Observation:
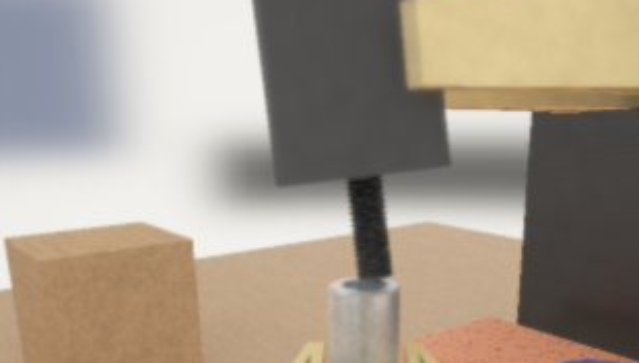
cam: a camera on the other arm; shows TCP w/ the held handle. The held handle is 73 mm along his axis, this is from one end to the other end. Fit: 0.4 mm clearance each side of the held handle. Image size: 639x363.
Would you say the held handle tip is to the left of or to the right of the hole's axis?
right
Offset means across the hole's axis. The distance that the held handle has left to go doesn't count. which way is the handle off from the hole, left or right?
right
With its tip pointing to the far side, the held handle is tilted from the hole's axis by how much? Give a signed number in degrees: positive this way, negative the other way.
1
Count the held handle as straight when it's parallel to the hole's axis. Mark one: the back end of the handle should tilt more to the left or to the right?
right
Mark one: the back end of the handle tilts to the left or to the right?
left
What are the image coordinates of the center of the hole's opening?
[364, 284]
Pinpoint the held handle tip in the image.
[375, 276]
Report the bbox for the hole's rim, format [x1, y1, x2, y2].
[342, 279, 386, 289]
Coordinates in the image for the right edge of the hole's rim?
[386, 284]
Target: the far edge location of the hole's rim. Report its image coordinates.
[364, 279]
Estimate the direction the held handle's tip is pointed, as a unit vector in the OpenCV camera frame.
[0.12, 0.95, 0.30]
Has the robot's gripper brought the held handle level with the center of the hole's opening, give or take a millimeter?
yes
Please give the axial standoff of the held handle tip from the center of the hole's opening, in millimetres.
1
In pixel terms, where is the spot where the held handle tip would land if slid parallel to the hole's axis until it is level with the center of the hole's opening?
[375, 282]
